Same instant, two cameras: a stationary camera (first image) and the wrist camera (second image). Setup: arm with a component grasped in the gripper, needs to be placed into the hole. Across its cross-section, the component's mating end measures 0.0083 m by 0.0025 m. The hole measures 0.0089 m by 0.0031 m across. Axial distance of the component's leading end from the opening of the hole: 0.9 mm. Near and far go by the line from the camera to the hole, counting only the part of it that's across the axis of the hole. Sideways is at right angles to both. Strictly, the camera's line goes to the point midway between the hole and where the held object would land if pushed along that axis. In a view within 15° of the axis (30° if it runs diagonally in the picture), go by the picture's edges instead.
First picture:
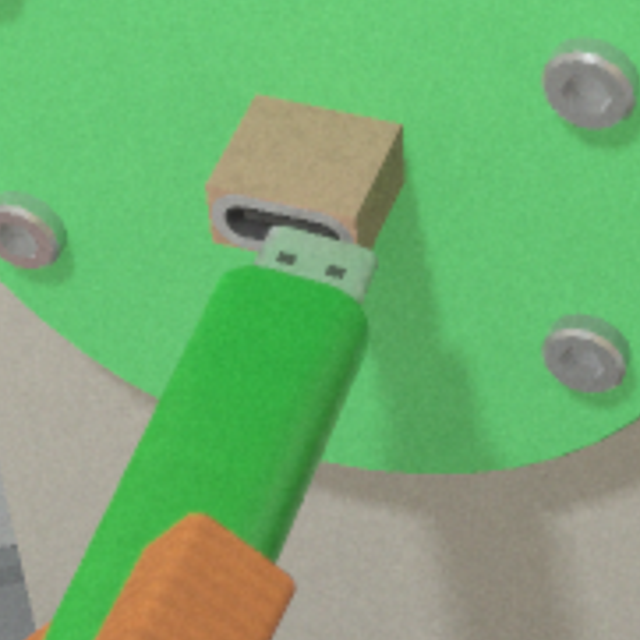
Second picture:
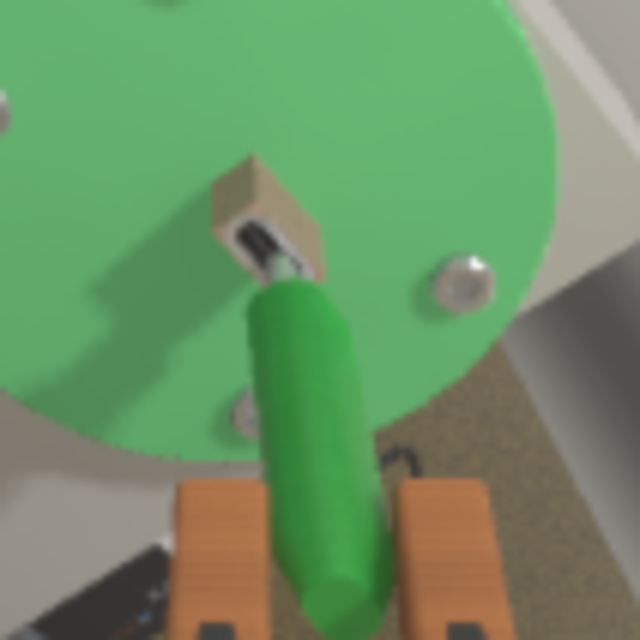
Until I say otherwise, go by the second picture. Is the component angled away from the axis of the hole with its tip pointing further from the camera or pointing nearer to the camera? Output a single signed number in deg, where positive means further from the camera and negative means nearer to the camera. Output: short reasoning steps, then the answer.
Tip at (292, 283)
30 mm back along its center line: (321, 473)
If it were straight, that would be at (309, 468)
The difference has a component of 6.6 px further from the camera
At about 9.43 px/mm, that's 6.6 / 9.43 = 0.7 mm
Its rear end leans asin(0.7 / 30) = 1° that way, so its tip points nearer to the camera
Final answer: -1
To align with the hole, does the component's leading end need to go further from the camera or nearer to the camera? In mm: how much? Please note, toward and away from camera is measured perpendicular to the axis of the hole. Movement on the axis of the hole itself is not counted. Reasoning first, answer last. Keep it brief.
The second picture: tip at (292, 283), hole at (269, 255)
The first picture: tip at (324, 246), hole at (282, 230)
Let g be the gap along the axis, d the offset away from the second picture's camera, and s the offset to the right in the second picture
s ≈ 2.0 mm
In the second picture it looks 2.9 mm out along the axis: 0.51 g + 0.86 d - 0.01 s = 2.9
In the first picture it looks -0.4 mm out along the axis: 0.74 g + 0.11 d - 0.66 s = -0.4
Solving: g = 0.8 mm, d = 2.9 mm
Final answer: nearer, 2.9 mm
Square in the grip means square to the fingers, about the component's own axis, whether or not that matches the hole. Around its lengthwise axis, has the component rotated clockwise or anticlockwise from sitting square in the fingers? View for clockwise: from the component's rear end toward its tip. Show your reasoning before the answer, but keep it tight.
Across its tip, its midline runs from (281, 288) to (303, 277)
Square in the fingers, that would run from (279, 283) to (304, 282)
So it's rolled about 31° anticlockwise
Final answer: anticlockwise
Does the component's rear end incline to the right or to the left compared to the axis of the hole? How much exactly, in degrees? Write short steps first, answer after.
Tip at (292, 283)
30 mm back along its center line: (321, 473)
If it were straight, that would be at (309, 468)
The difference has a component of 11.2 px to the right
At about 11.81 px/mm, that's 11.2 / 11.81 = 0.9 mm
Its rear end leans asin(0.9 / 30) = 2° that way, so its tip points to the left
Final answer: right, 2°
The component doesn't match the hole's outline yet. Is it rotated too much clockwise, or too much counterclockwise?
It's rotated too much clockwise.
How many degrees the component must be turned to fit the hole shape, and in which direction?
6° counterclockwise
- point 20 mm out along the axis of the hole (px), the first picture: (181, 424)
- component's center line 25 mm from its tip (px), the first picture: (210, 496)
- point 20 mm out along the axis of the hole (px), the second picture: (278, 369)
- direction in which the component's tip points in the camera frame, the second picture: [-0.06, -0.47, 0.88]
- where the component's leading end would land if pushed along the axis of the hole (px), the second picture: (291, 278)
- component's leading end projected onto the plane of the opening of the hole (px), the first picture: (328, 238)
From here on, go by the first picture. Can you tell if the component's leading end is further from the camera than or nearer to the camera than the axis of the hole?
nearer
